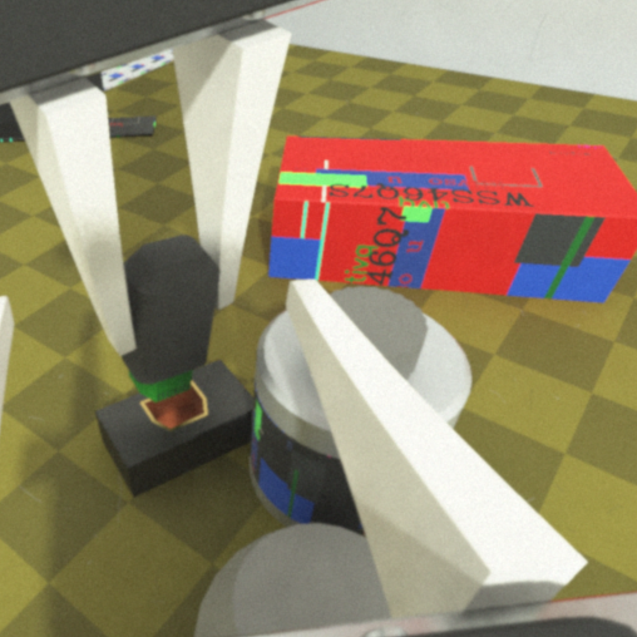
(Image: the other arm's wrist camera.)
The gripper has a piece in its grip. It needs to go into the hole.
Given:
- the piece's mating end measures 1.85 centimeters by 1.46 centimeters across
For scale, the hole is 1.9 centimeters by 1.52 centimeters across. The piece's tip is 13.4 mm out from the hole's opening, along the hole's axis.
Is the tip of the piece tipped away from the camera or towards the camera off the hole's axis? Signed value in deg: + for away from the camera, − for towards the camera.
2.2

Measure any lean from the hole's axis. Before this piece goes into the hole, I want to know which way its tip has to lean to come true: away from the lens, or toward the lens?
Toward the lens

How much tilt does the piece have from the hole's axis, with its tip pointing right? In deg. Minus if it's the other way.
-7.3

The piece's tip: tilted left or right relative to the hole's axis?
left

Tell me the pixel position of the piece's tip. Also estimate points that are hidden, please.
[162, 381]

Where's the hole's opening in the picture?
[177, 406]

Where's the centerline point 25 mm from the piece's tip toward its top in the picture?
[167, 325]

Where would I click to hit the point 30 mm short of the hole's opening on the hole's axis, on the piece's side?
[171, 343]

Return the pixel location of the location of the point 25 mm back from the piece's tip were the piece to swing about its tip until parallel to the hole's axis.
[156, 324]

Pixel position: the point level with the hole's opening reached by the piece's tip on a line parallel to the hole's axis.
[165, 408]

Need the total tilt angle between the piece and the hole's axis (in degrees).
7.6
